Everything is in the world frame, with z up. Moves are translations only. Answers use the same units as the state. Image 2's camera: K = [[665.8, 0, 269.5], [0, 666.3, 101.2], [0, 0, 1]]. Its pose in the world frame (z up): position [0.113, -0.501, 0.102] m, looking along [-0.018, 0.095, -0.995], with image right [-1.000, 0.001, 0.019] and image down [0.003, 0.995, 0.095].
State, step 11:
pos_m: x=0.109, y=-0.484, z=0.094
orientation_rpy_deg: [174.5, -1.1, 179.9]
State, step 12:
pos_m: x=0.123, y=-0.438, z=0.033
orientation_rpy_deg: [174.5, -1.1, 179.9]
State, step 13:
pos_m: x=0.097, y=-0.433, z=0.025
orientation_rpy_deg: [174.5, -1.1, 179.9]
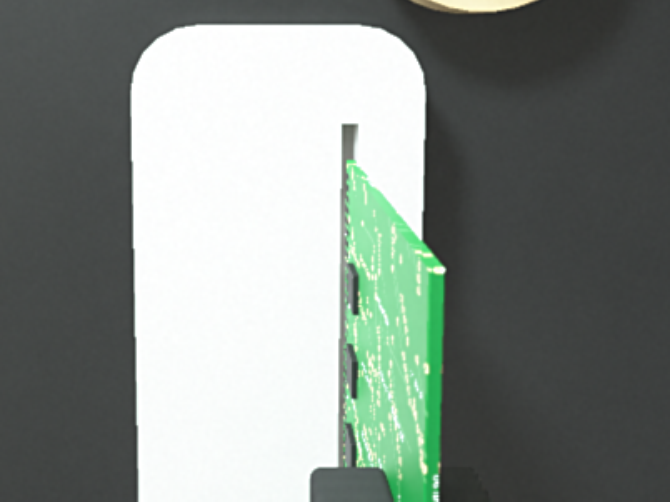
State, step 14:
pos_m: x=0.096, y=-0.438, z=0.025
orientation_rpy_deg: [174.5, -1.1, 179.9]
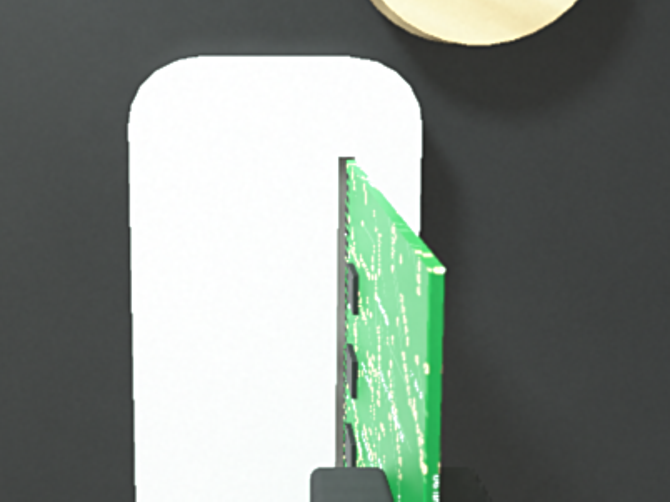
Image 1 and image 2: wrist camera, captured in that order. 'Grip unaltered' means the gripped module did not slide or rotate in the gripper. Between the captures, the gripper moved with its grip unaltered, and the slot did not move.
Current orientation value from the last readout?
[174.5, -1.1, 179.9]

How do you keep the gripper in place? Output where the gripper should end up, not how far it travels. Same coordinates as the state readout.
x=0.096, y=-0.438, z=0.025

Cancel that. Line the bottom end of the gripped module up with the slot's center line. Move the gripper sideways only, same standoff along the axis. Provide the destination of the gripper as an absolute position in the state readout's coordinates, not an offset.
x=0.096, y=-0.438, z=0.025
